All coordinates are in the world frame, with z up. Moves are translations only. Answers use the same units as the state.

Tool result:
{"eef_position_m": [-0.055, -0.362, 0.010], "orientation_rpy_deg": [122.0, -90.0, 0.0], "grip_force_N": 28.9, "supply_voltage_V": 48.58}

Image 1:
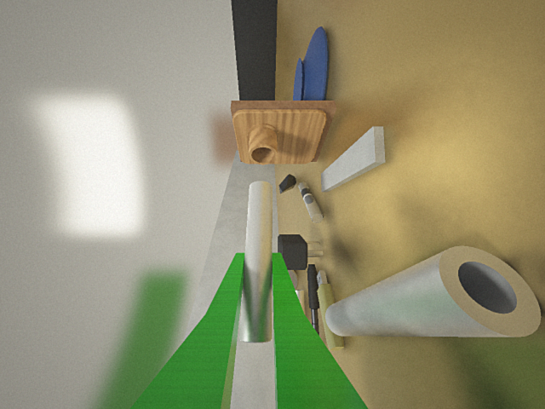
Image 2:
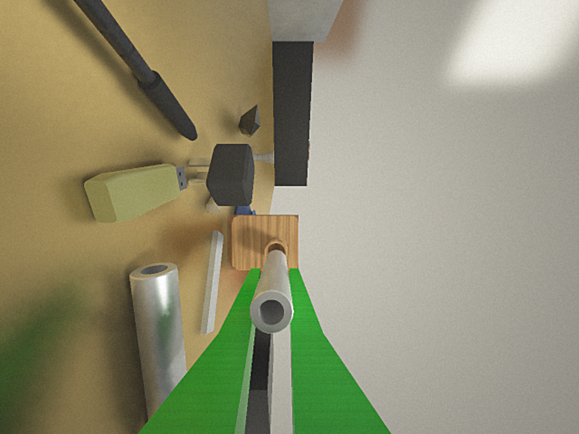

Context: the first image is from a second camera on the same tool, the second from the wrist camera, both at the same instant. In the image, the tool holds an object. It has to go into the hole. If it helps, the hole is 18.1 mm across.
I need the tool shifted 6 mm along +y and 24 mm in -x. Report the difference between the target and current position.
[-0.024, 0.006, 0.000]
